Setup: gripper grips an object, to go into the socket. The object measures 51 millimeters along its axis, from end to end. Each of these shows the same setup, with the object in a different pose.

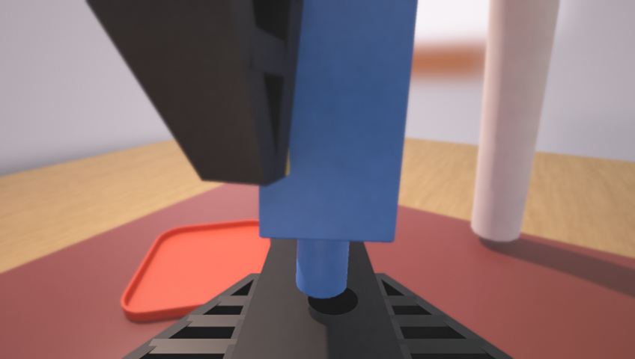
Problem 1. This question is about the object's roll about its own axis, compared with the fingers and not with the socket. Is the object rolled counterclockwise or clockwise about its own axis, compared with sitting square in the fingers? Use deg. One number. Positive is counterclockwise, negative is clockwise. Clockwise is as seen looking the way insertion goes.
18

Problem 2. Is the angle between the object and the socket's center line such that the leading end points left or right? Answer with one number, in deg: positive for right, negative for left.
-2

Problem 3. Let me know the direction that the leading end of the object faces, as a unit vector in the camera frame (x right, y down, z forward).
[-0.04, 0.98, 0.21]

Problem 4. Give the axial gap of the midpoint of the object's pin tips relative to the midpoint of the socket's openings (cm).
0.3 cm

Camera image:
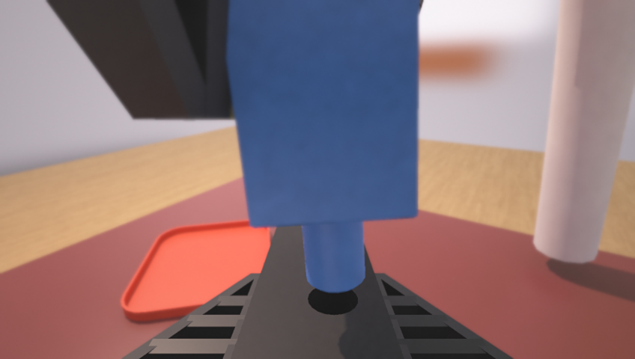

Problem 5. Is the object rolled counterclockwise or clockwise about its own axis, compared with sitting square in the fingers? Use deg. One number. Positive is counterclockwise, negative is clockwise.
26

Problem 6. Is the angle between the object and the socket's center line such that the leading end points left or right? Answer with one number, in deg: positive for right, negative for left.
4

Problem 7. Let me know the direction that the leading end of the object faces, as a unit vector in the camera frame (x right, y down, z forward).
[0.07, 0.97, 0.24]

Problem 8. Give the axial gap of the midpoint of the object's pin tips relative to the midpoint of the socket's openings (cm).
0.9 cm

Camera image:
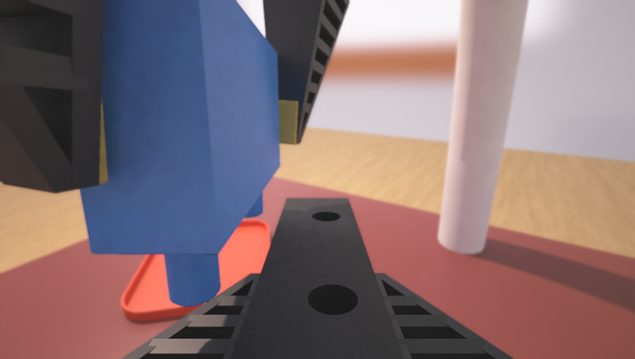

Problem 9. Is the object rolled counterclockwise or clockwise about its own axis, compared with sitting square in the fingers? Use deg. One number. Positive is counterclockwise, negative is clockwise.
15

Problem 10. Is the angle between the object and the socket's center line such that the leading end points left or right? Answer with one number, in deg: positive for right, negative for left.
0

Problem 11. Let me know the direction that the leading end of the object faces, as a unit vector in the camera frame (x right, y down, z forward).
[0.00, 0.97, 0.23]

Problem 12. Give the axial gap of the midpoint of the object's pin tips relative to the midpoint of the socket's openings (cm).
0.1 cm

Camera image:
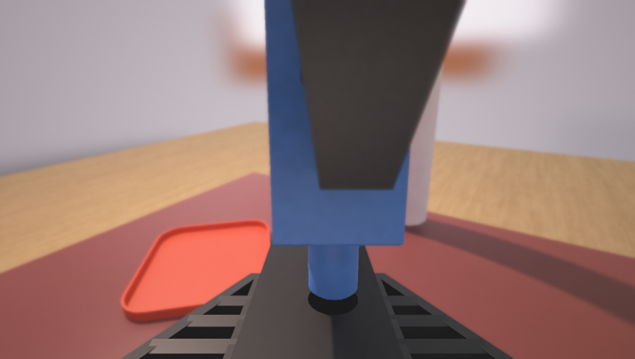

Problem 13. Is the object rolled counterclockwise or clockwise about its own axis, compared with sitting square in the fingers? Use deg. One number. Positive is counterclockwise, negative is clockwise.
0

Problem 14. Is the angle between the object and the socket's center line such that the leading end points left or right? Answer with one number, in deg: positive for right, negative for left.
0

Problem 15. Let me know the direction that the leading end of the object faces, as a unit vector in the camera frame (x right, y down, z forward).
[0.00, 0.97, 0.23]

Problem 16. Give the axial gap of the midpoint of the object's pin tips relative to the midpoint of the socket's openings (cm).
0.2 cm

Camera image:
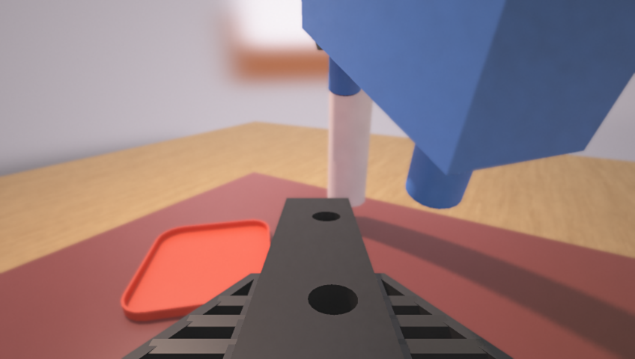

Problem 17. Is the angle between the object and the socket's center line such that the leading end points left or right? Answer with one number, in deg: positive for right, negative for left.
-3

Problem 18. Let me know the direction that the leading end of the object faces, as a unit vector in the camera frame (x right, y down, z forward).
[0.00, 0.78, 0.62]

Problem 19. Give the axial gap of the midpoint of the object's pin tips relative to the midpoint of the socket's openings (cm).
3.0 cm

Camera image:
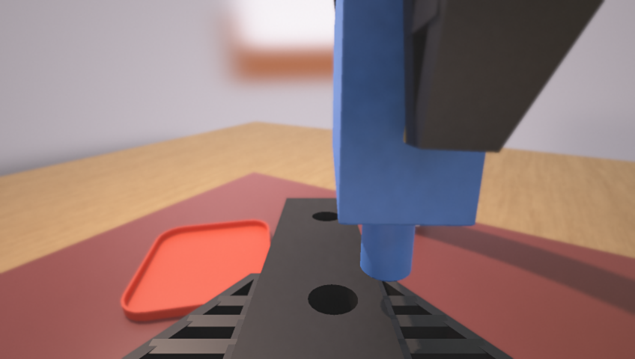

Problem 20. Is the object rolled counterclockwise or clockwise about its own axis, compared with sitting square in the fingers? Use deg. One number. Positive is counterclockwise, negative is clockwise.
-2

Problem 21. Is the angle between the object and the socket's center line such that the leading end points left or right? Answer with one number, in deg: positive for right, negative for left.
0

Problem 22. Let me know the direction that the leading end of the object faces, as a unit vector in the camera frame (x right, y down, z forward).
[0.00, 0.96, 0.27]

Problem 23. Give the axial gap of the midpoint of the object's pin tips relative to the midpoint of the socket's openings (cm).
0.7 cm

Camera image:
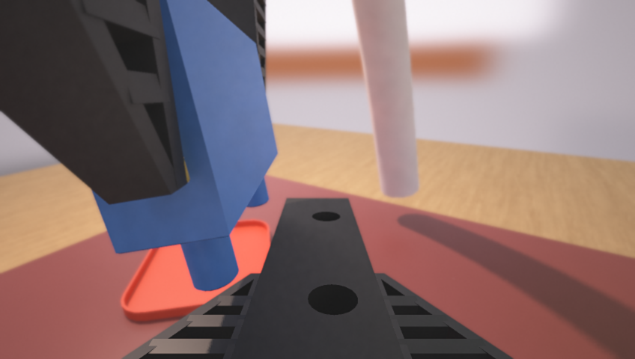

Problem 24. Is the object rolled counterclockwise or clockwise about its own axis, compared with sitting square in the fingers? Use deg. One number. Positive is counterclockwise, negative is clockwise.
0

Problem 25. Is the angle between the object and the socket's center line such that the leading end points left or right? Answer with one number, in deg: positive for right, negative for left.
10

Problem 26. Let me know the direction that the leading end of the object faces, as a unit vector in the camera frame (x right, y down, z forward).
[0.16, 0.95, 0.27]

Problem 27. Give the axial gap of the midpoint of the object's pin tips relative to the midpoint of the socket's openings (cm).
0.2 cm
